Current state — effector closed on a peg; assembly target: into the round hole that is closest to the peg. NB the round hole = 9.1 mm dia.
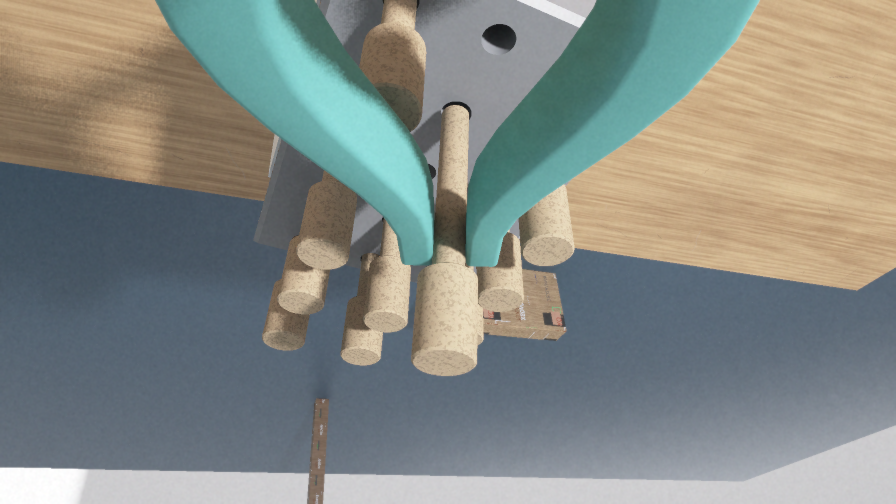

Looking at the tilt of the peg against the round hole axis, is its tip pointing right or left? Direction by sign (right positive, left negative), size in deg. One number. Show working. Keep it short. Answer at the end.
Tip at (455, 115)
50 mm back along its center line: (448, 258)
If it were straight, that would be at (453, 255)
The difference has a component of 4.5 px left
At about 4.19 px/mm, that's 4.5 / 4.19 = 1.1 mm
Its rear end leans asin(1.1 / 50) = 1° that way, so its tip points right
Answer: 1

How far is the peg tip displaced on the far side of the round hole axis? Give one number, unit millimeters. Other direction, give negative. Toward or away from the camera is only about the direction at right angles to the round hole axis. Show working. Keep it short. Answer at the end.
Tip at (455, 115), round hole at (456, 113)
Gap along the axis ≈ 2.5 mm
Pushed straight in, it lands at (455, 110)
Its miss has a component of 3.6 px closer to the camera
Scale that way ≈ 2.68 px/mm
Offset = 3.6 / 2.68 = 1.3 mm
Answer: -1.3

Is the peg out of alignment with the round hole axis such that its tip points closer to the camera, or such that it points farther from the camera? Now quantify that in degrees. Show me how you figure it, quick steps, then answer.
Tip at (455, 115)
50 mm back along its center line: (448, 258)
If it were straight, that would be at (453, 255)
The difference has a component of 3.0 px farther from the camera
At about 2.47 px/mm, that's 3.0 / 2.47 = 1.2 mm
Its rear end leans asin(1.2 / 50) = 1° that way, so its tip points closer to the camera
Answer: 1° closer

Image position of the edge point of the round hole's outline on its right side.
(471, 113)

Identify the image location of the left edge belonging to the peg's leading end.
(441, 115)

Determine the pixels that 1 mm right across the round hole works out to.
3.4
